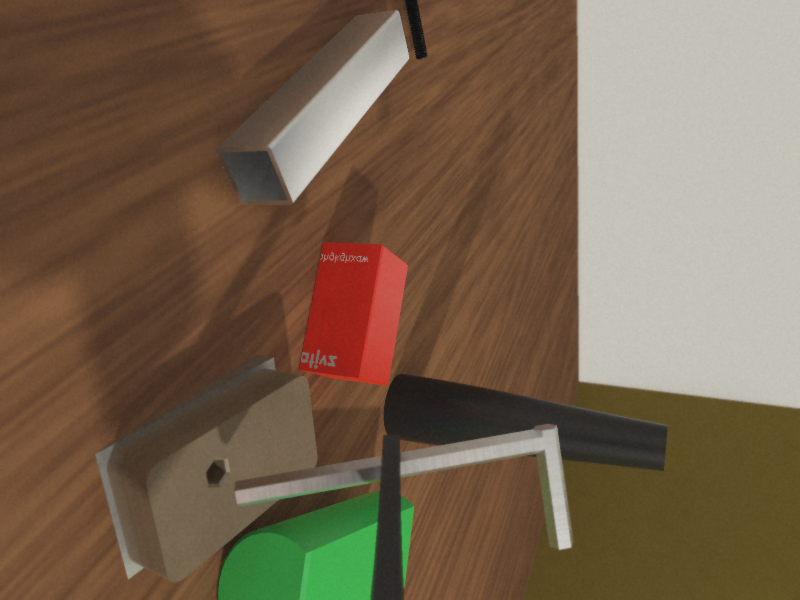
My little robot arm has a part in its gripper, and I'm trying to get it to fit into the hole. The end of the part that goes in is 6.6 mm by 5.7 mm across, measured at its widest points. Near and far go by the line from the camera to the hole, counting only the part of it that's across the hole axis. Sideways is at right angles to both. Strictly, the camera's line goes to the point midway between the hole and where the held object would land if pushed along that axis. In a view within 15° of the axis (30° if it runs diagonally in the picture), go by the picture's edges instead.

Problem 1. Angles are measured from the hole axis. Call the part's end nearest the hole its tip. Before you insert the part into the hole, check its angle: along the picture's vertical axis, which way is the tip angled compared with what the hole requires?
Down
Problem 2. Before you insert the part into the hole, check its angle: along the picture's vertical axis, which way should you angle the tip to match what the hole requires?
Up
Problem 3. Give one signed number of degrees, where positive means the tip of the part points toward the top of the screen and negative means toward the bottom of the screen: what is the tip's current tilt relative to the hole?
-28
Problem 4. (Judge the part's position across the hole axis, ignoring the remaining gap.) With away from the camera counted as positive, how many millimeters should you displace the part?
3.4 mm
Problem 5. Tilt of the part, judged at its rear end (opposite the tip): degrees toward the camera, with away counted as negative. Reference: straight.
-26°
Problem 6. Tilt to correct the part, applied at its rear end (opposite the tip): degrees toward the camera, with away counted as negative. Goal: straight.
26°
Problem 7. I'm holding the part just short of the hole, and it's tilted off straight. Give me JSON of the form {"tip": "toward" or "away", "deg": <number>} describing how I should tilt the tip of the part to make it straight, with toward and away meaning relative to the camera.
{"tip": "away", "deg": 26}
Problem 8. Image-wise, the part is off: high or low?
Low
